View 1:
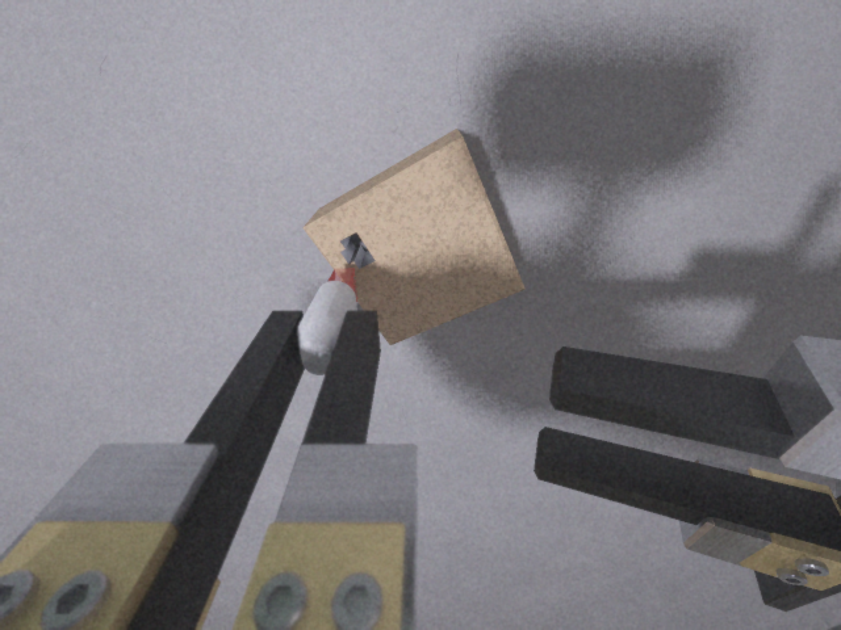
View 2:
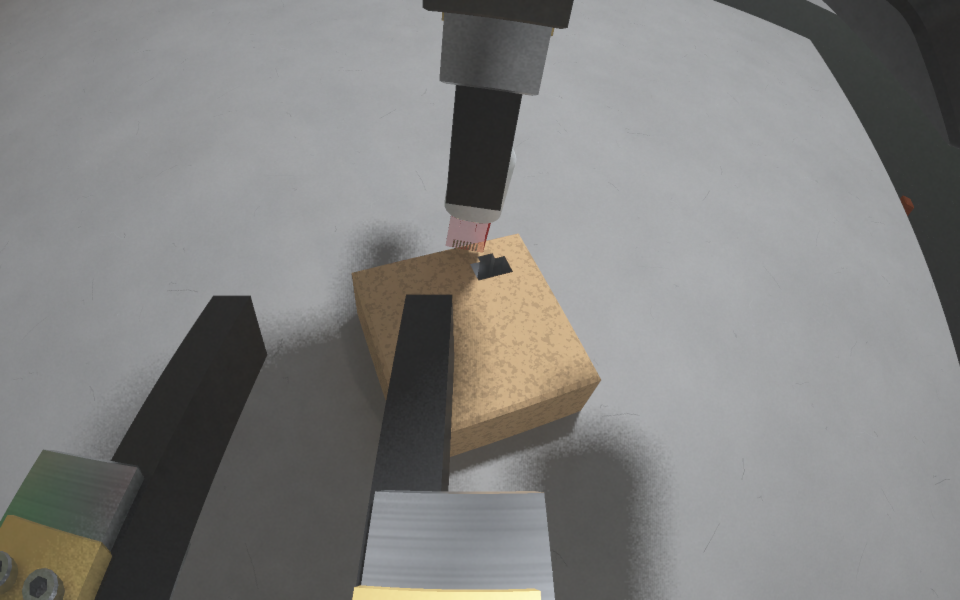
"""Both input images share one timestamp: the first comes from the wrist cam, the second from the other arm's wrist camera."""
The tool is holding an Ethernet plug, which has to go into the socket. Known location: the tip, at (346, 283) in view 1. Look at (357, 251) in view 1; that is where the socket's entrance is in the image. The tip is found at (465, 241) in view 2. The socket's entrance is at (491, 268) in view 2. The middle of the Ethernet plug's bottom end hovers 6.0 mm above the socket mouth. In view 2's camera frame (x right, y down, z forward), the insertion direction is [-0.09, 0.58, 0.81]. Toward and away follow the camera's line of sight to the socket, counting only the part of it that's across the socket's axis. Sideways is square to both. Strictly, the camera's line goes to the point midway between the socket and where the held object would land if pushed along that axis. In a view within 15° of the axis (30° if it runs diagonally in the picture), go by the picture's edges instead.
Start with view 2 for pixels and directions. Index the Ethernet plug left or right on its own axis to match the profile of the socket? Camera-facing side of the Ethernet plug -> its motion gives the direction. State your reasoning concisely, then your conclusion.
Across its tip, its midline runs from (446, 238) to (483, 245)
Matched to the socket, that would run from (447, 245) to (482, 238)
So it's rolled about 27° left
Final answer: right
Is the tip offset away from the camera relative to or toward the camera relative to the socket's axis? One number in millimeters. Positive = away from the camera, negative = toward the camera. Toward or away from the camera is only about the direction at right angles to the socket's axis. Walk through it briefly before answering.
View 2: tip at (465, 241), socket at (491, 268)
View 1: tip at (346, 283), socket at (357, 251)
Let g be the gap along the axis, d the offset away from view 2's camera, and s the offset to the right in view 2
s ≈ -9.4 mm
In view 2 it looks 6.4 mm out along the axis: 0.64 g + 0.77 d + 0.03 s = 6.4
In view 1 it looks 0.5 mm across the axis (right is positive): -0.91 d - 0.41 s = 0.5
Solving: g = 6.0 mm, d = 3.7 mm
Final answer: 3.7
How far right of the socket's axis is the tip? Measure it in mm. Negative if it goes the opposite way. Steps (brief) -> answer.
Tip at (465, 241), socket at (491, 268)
Gap along the axis ≈ 6.0 mm
Pushed straight in, it lands at (463, 254)
Its miss has a component of 29.9 px left
Scale that way ≈ 3.19 px/mm
Offset = 29.9 / 3.19 = 9.4 mm
Final answer: -9.4
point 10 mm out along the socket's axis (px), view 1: (352, 263)
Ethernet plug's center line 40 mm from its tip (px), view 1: (318, 354)
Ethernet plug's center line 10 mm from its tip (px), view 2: (470, 220)
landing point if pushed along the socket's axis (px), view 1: (349, 275)
